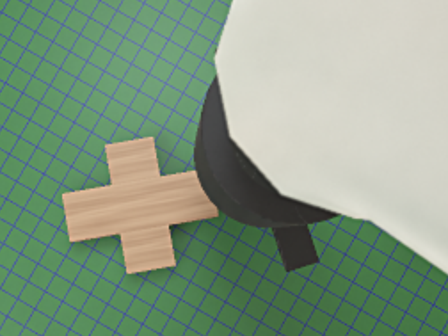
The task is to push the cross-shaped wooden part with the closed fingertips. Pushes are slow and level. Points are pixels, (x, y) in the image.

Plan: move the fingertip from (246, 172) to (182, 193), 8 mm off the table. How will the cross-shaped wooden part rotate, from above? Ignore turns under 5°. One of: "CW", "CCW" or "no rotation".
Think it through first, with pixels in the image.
In the image, it goes mostly left.
The center of mass is at (140, 205).
The push's line passes through the center of mass.
Pushing left, through the center of mass, slides it with almost no turn.
Answer: no rotation
